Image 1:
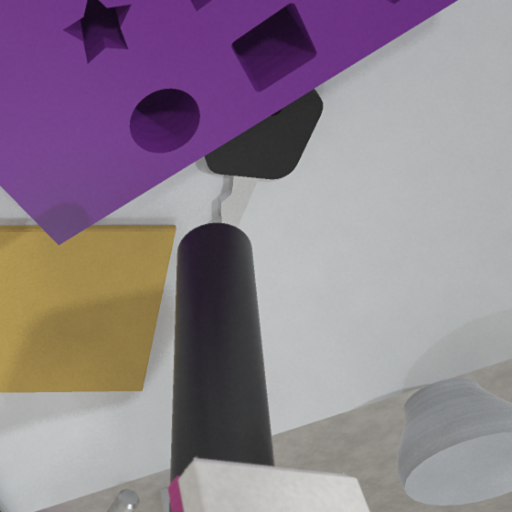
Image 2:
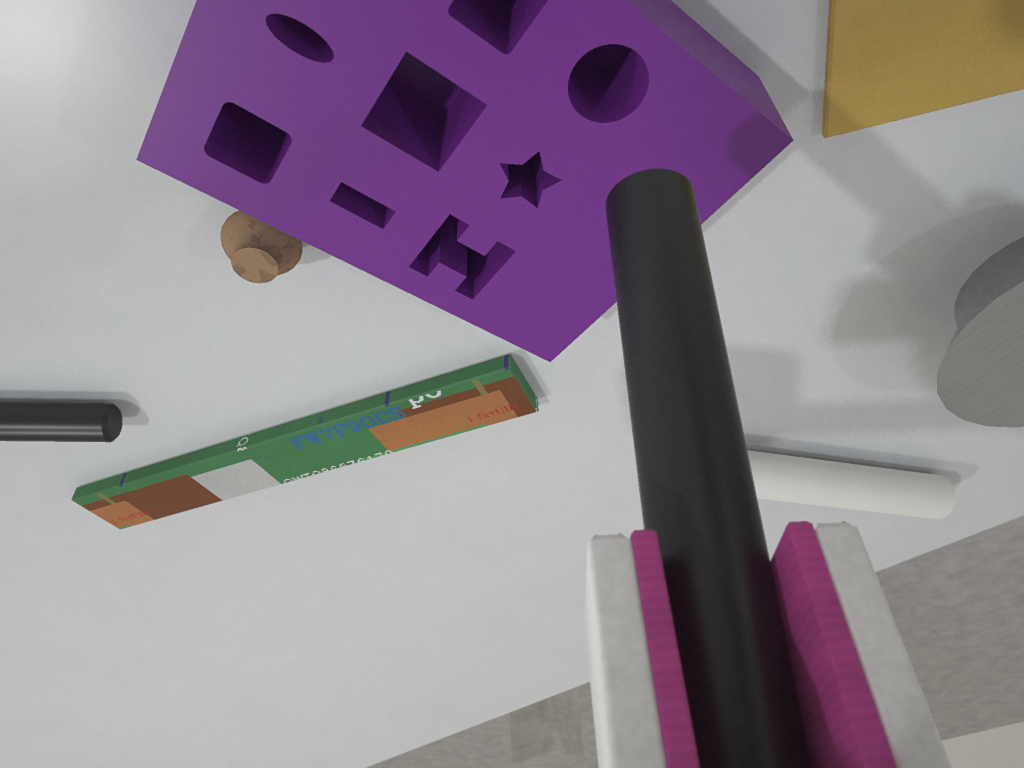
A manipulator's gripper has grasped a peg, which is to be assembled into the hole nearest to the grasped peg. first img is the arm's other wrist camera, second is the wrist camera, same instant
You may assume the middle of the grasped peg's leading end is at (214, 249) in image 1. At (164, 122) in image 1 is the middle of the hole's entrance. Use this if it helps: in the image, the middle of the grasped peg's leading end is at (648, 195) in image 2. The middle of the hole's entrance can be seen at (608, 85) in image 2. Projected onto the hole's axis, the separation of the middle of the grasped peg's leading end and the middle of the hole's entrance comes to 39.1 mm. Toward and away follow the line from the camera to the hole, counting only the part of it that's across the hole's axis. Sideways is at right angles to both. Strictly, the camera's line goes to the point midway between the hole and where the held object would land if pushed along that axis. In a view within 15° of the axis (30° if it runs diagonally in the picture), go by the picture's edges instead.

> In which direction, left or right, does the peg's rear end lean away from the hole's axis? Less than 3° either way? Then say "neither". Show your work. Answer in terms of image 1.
Leading end at (214, 249)
30 mm back along its center line: (218, 375)
If it were straight, that would be at (256, 386)
The difference has a component of 33.1 px left
At about 7.37 px/mm, that's 33.1 / 7.37 = 4.5 mm
Its rear end leans asin(4.5 / 30) = 9° that way, so its leading end points right
Answer: Left
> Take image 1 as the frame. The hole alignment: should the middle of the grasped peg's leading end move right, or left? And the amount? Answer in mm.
Left, 2.0 mm
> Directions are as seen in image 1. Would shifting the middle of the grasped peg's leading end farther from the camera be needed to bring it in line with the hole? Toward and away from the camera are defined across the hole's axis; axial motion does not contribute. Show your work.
Image 1: leading end at (214, 249), hole at (164, 122)
Image 2: leading end at (648, 195), hole at (608, 85)
Let g be the gap along the axis, d the offset away from image 1's camera, and s the offset to the right in image 1
s ≈ 2.0 mm
In image 1 it looks 22.6 mm out along the axis: 0.52 g + 0.85 d - 0.01 s = 22.6
In image 2 it looks 15.6 mm out along the axis: 0.46 g - 0.31 d - 0.83 s = 15.6
Solving: g = 39.3 mm, d = 2.6 mm
Answer: No
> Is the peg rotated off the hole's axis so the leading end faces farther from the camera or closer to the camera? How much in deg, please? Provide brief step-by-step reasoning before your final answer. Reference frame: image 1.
Leading end at (214, 249)
30 mm back along its center line: (218, 375)
If it were straight, that would be at (256, 386)
The difference has a component of 16.4 px closer to the camera
At about 4.26 px/mm, that's 16.4 / 4.26 = 3.8 mm
Its rear end leans asin(3.8 / 30) = 7° that way, so its leading end points farther from the camera
Answer: Farther, 7°
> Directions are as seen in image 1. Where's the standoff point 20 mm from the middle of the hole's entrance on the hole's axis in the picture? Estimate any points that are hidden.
(180, 177)
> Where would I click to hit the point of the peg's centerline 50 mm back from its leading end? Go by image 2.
(703, 539)
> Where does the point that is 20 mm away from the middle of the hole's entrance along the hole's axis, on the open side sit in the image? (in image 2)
(622, 143)
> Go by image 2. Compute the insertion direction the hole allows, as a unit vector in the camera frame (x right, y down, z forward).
[-0.03, -0.75, 0.66]
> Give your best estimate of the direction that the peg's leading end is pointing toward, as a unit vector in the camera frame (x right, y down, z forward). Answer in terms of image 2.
[-0.02, -0.87, 0.50]
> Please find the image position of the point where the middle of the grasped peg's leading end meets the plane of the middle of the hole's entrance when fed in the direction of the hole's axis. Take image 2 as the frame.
(614, 67)
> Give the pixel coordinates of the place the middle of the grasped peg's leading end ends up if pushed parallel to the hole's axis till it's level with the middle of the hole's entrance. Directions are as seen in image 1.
(176, 128)
